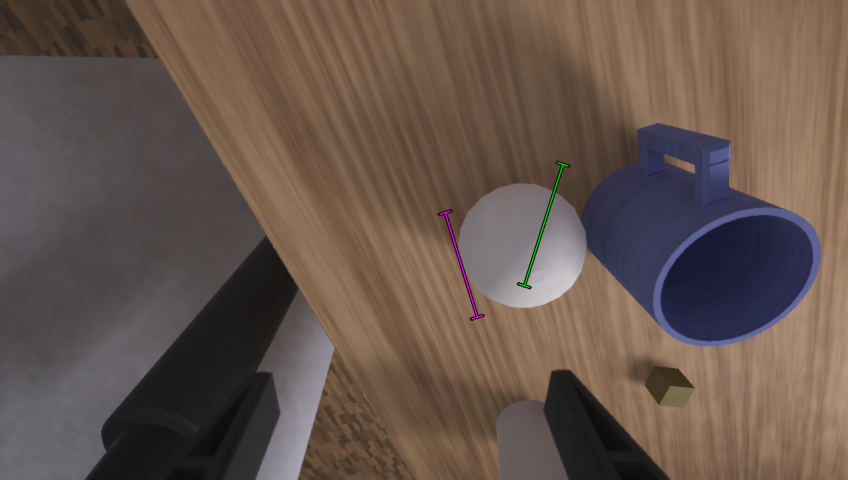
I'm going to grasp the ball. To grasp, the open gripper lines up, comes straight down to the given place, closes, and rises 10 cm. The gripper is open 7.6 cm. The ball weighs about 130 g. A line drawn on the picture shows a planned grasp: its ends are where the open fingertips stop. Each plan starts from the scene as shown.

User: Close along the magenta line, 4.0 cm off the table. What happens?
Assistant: A finger catches its edge, and pushes it aside.

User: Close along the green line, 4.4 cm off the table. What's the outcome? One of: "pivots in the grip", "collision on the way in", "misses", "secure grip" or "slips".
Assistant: collision on the way in

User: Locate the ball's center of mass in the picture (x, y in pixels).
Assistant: (520, 245)
